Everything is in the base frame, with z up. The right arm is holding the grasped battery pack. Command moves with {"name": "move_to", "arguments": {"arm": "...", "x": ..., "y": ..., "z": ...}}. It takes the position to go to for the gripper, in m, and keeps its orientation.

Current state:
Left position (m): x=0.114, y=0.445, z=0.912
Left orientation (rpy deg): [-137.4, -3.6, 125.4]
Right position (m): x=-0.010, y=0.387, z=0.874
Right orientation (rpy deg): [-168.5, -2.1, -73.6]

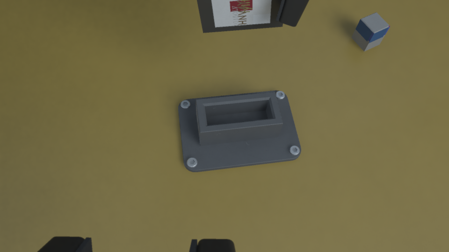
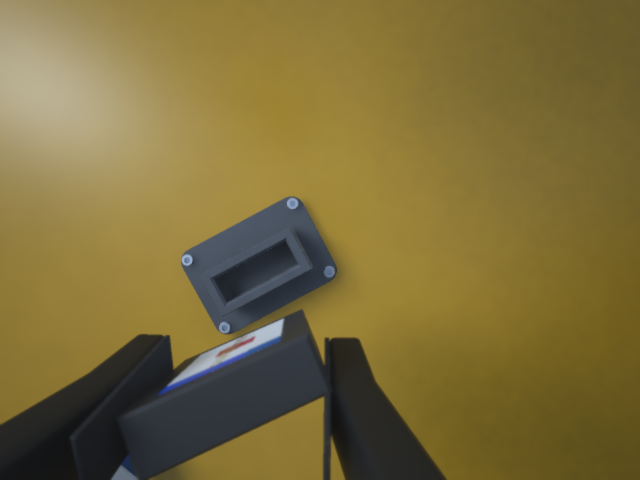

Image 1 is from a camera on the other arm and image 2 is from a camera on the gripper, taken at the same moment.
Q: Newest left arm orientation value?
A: [-137.4, -3.6, 125.4]
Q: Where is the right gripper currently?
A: x=-0.010, y=0.387, z=0.874
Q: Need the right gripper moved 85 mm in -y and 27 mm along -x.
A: {"name": "move_to", "arguments": {"arm": "right", "x": -0.037, "y": 0.302, "z": 0.874}}
